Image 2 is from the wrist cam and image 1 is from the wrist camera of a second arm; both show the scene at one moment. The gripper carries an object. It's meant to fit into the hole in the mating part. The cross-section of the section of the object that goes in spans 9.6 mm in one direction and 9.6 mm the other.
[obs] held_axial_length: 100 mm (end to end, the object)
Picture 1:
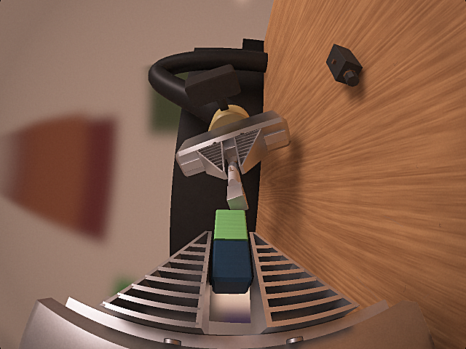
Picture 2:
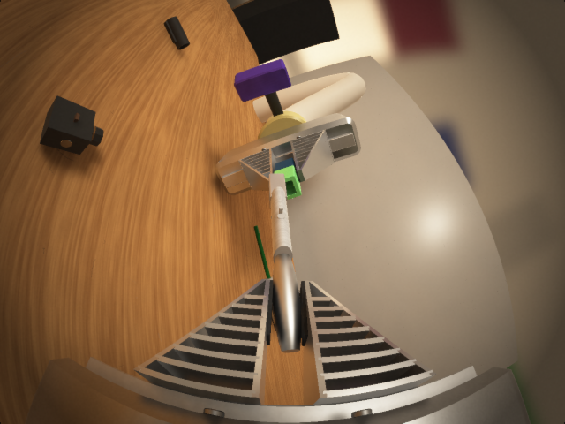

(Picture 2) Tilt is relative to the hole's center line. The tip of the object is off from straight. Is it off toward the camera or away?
toward

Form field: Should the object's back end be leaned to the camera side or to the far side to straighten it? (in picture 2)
The back end should be leaned 14° to the camera side.

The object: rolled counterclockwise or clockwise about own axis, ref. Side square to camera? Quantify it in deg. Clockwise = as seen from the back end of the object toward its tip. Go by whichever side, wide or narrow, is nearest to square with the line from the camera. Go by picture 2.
5 degrees clockwise

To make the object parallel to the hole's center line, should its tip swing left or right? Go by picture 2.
Right

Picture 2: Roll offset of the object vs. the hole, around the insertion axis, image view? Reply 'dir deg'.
cw 22

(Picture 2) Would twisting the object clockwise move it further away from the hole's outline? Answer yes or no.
Yes

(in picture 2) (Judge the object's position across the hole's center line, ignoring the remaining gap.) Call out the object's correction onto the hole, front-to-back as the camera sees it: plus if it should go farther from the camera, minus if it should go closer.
+7.3 mm
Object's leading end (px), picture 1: (237, 204)
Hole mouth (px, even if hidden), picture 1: (230, 219)
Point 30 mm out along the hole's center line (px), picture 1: (229, 189)
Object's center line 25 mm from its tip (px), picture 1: (236, 189)
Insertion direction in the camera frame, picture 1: [0.02, 0.50, -0.86]
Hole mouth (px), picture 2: (287, 189)
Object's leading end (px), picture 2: (276, 179)
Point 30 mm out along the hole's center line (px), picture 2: (287, 212)
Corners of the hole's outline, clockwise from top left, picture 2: (277, 184), (291, 180), (296, 193), (282, 197)
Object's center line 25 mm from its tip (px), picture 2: (278, 206)
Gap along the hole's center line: 2.1 mm
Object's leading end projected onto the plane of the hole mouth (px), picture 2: (276, 178)
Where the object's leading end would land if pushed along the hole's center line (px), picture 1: (238, 207)
